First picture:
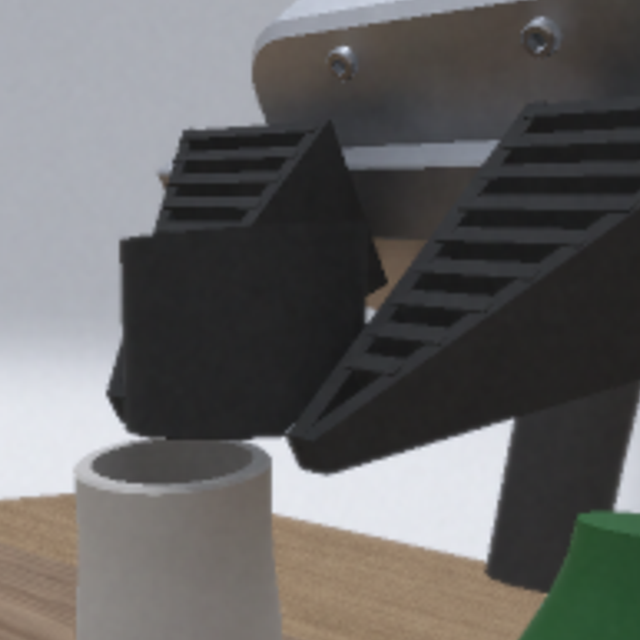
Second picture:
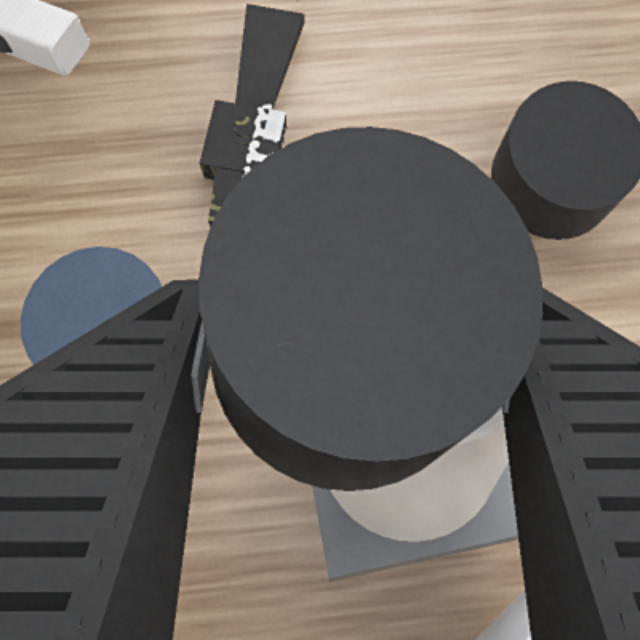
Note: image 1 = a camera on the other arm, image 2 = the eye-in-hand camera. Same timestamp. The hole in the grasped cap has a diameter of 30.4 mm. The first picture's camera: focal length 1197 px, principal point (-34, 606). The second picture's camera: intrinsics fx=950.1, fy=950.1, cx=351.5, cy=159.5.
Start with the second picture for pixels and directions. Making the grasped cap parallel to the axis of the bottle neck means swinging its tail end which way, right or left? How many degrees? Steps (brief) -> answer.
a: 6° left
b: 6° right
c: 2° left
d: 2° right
Leading end at (348, 347)
20 mm back along its center line: (366, 299)
If it were straight, that would be at (346, 279)
The difference has a component of 22.1 px right
At about 9.84 px/mm, that's 22.1 / 9.84 = 2.2 mm
Its tail end leans asin(2.2 / 20) = 6° that way, so its leading end points left
Answer: a

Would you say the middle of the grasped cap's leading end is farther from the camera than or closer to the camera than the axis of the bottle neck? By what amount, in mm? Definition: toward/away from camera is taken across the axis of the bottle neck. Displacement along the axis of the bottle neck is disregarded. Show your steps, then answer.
The second picture: leading end at (348, 347), bottle neck at (431, 329)
The first picture: leading end at (241, 425), bottle neck at (171, 460)
Let g be the gap along the axis, d the offset away from the second picture's camera, and s the offset to the right in the second picture
s ≈ -10.1 mm
In the second picture it looks -3.9 mm out along the axis: 0.36 g + 0.93 d + 0.11 s = -3.9
In the first picture it looks 4.3 mm out along the axis: 0.96 g - 0.15 d + 0.23 s = 4.3
Solving: g = 6.1 mm, d = -5.3 mm
Answer: 5.3 mm closer

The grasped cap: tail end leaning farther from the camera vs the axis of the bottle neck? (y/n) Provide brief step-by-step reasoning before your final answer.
Leading end at (348, 347)
20 mm back along its center line: (366, 299)
If it were straight, that would be at (346, 279)
The difference has a component of 17.1 px closer to the camera
At about 9.16 px/mm, that's 17.1 / 9.16 = 1.9 mm
Its tail end leans asin(1.9 / 20) = 5° that way, so its leading end points farther from the camera
Answer: No
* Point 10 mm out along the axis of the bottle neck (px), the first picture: (168, 393)
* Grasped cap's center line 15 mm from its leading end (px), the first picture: (241, 316)
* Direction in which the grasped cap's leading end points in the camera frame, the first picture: [0.06, 0.97, 0.24]
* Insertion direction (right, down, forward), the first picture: [0.10, 0.92, 0.38]
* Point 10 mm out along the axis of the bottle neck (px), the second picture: (437, 299)
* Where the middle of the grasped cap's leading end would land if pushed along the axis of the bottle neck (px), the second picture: (348, 363)
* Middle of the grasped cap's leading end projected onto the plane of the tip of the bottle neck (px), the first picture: (242, 467)

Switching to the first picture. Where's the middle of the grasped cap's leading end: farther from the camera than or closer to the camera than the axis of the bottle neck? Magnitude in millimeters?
5.3 mm closer

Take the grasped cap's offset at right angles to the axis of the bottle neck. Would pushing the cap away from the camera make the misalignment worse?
No
